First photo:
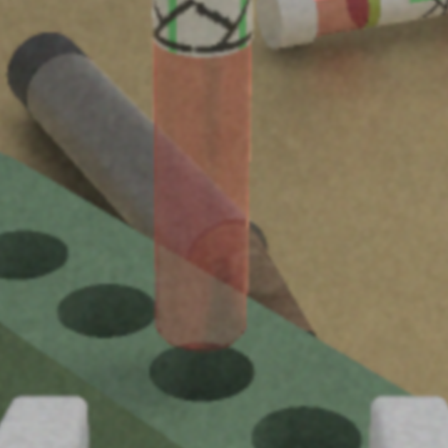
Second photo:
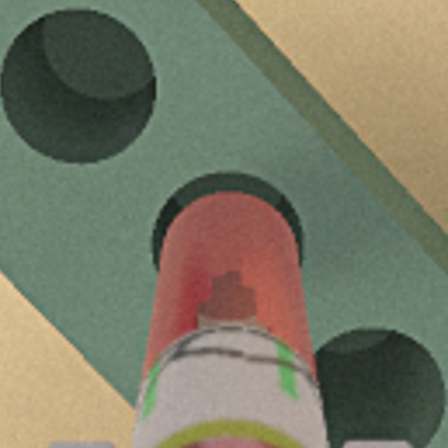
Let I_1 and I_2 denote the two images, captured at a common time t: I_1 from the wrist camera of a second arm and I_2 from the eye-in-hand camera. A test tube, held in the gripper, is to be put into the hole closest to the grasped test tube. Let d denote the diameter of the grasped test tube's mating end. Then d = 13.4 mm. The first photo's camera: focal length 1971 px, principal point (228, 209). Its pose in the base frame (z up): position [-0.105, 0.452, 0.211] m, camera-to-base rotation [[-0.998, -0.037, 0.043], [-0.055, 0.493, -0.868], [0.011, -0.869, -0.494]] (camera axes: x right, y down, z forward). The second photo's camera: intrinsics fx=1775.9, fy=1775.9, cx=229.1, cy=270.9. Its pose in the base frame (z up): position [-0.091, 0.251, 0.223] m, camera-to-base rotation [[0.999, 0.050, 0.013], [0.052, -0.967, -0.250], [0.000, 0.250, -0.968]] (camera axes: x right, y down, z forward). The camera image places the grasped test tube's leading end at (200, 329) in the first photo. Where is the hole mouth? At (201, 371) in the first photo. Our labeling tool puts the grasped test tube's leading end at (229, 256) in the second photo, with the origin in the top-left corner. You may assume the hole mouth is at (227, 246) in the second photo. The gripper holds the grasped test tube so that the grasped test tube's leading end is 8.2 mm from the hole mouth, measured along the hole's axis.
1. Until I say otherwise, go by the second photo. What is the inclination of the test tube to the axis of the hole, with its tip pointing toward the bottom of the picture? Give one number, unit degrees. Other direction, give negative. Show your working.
Tip at (229, 256)
50 mm back along its center line: (229, 424)
If it were straight, that would be at (229, 424)
The difference has a component of 0.0 px toward the top of the picture
At about 13.17 px/mm, that's 0.0 / 13.17 = 0.0 mm
Its tail end leans asin(0.0 / 50) = 0° that way
=> 0

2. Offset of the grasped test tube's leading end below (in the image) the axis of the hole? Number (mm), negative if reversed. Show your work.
Tip at (229, 256), hole at (227, 246)
Gap along the axis ≈ 8.2 mm
Pushed straight in, it lands at (229, 237)
Its miss has a component of 9.6 px toward the top of the picture
Scale that way ≈ 9.38 px/mm
Offset = 9.6 / 9.38 = 1.0 mm
=> -1.0
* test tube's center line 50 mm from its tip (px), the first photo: (202, 18)
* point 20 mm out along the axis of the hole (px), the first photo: (202, 257)
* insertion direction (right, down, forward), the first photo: [-0.01, 0.87, 0.49]
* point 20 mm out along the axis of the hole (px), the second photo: (227, 297)
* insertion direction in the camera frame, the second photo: [0.00, -0.25, 0.97]
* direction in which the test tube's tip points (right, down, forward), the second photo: [0.00, -0.25, 0.97]
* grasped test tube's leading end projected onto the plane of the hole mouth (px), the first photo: (200, 375)
